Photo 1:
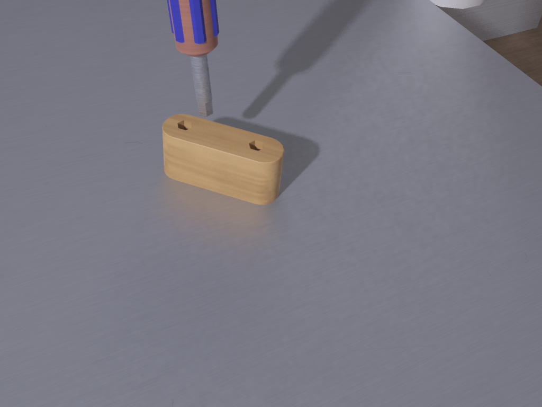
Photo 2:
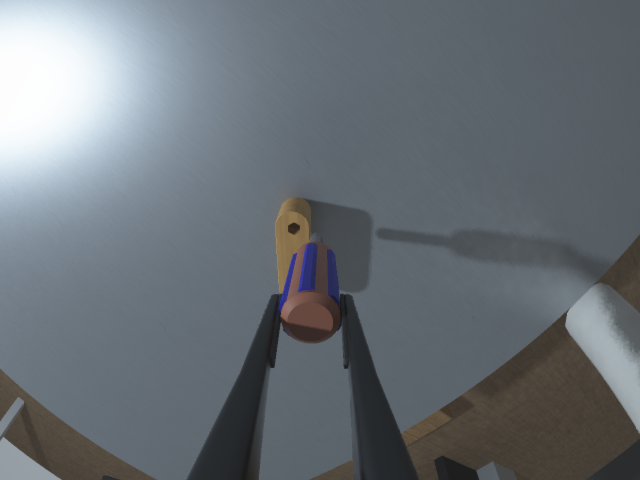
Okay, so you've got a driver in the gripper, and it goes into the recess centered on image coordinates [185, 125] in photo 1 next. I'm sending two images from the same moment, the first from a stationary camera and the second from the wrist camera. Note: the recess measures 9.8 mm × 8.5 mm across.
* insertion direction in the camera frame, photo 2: [0.00, -0.39, 0.92]
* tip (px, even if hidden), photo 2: (316, 238)
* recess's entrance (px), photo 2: (294, 228)
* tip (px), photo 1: (206, 112)
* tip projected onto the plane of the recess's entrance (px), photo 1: (206, 113)
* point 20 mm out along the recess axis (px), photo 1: (184, 97)
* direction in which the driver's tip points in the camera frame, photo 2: [0.00, -0.27, 0.96]
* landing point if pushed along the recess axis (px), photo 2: (316, 237)
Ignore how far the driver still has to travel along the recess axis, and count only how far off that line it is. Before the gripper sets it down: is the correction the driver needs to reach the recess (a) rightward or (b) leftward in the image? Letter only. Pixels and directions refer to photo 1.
b
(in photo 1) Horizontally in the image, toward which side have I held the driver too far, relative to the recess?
The right.
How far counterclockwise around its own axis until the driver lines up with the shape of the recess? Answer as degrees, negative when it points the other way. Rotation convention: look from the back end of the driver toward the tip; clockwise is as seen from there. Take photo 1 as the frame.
0
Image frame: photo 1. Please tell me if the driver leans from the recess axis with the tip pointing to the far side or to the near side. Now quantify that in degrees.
3 degrees to the near side
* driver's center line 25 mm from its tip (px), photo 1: (201, 77)
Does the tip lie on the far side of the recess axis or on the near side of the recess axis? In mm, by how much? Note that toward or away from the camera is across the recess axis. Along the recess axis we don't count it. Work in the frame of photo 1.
12 mm to the far side
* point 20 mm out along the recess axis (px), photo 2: (291, 240)
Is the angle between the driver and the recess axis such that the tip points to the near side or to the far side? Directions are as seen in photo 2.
far side
